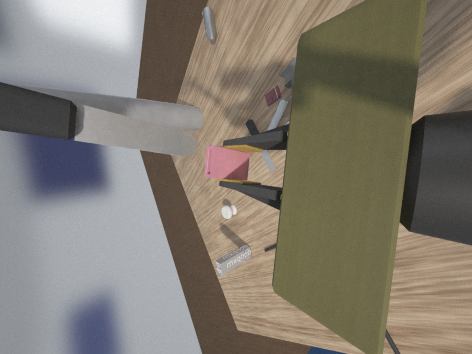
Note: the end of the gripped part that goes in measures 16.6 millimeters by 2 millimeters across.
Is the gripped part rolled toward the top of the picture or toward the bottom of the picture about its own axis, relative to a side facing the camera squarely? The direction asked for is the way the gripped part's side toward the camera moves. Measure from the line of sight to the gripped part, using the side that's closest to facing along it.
Up
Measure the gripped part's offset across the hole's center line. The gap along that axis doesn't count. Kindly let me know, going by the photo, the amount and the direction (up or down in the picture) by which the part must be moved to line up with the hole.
Down, 9.4 mm
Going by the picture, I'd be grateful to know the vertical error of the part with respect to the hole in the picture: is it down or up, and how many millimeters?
Up, 9.4 mm
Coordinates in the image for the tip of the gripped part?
(196, 146)
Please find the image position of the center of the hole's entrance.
(209, 161)
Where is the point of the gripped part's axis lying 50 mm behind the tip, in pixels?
(109, 129)
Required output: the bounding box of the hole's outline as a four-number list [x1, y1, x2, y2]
[206, 149, 212, 173]
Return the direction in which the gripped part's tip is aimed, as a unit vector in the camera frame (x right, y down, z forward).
[0.72, 0.05, 0.69]
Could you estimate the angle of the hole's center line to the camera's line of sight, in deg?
55°
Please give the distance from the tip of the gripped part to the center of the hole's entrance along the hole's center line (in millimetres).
12.9 mm
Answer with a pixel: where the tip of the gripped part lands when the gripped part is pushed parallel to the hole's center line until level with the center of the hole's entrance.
(211, 149)
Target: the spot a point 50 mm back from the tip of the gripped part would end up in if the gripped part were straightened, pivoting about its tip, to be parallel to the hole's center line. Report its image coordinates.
(109, 129)
